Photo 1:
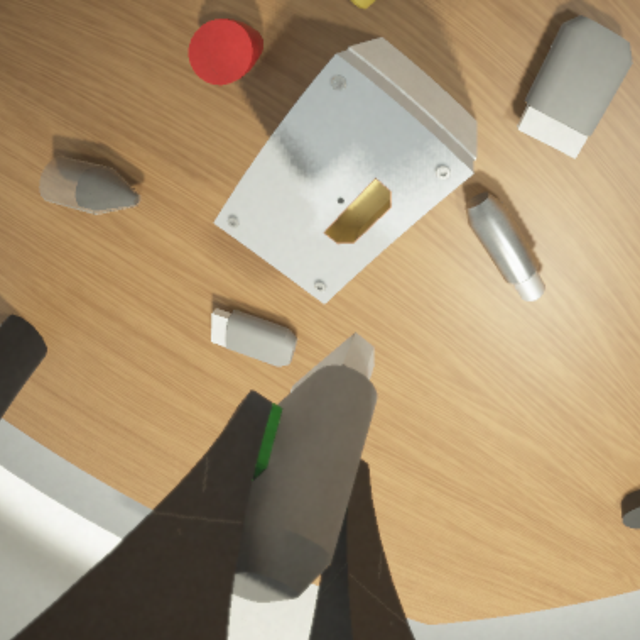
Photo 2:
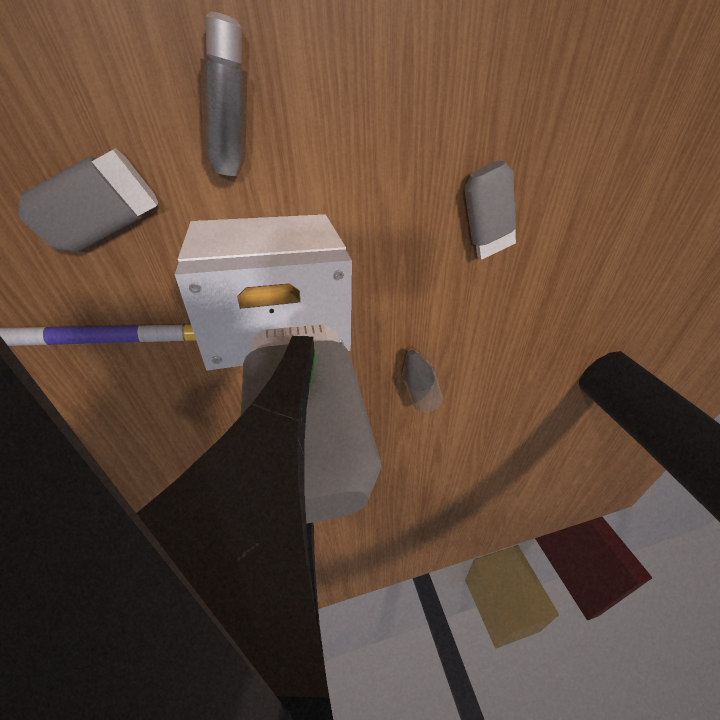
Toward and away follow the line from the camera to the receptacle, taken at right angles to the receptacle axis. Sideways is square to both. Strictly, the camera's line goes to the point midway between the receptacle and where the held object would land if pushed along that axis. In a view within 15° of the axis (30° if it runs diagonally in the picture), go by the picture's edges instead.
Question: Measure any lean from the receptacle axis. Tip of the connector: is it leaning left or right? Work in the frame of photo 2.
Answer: Right.
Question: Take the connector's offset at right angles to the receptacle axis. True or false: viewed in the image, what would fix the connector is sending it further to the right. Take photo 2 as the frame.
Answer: False
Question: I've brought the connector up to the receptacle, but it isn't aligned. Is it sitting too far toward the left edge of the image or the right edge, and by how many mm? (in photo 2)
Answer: The right edge, 6 mm
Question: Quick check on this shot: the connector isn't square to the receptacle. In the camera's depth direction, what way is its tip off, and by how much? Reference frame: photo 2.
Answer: Toward the camera, 3°
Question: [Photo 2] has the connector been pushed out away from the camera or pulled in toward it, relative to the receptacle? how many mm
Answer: pulled in toward the camera, 12 mm
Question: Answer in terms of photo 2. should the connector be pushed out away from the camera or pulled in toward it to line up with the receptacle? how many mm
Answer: pushed out away from the camera, 12 mm
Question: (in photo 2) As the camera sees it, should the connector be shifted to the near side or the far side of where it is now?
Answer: the far side
